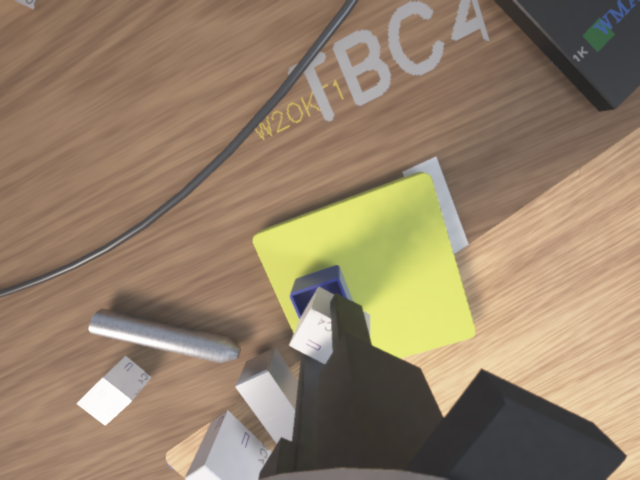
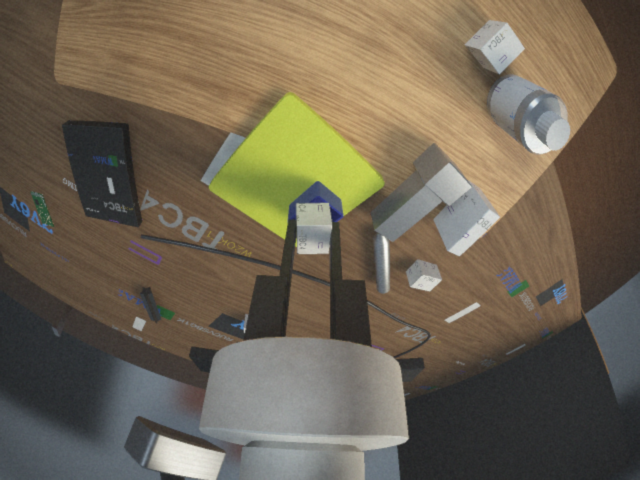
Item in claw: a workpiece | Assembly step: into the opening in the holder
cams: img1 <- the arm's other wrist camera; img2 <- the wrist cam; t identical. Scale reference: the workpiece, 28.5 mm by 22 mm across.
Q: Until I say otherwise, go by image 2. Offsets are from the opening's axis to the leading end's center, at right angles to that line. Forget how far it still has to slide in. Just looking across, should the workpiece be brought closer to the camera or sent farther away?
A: farther away

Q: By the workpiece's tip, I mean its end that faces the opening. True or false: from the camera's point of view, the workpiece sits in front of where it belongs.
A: True

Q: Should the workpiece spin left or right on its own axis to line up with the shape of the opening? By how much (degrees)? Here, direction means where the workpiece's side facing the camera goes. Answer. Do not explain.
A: right, 42 degrees

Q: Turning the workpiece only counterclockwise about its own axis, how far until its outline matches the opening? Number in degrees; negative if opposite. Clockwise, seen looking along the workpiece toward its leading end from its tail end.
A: -42

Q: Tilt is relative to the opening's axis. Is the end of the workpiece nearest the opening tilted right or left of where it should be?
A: left

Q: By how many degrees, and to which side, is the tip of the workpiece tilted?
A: 4° to the left

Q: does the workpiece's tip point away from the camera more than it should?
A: no

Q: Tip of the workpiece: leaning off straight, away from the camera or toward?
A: Toward
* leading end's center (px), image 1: [333, 317]
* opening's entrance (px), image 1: [325, 314]
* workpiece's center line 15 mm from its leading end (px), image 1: [330, 334]
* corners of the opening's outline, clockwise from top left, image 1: [291, 295], [337, 280], [357, 333], [313, 346]
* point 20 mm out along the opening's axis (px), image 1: [323, 336]
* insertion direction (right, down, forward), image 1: [0.05, -0.28, 0.96]
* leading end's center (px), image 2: [311, 218]
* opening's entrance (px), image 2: [315, 218]
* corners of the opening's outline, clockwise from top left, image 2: [289, 221], [318, 197], [341, 216], [312, 237]
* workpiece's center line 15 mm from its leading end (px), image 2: [313, 233]
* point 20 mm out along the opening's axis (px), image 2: [315, 237]
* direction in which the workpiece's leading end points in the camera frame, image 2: [-0.08, -0.75, 0.66]
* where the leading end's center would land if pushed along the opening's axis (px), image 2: [311, 214]
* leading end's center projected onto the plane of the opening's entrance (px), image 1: [334, 313]
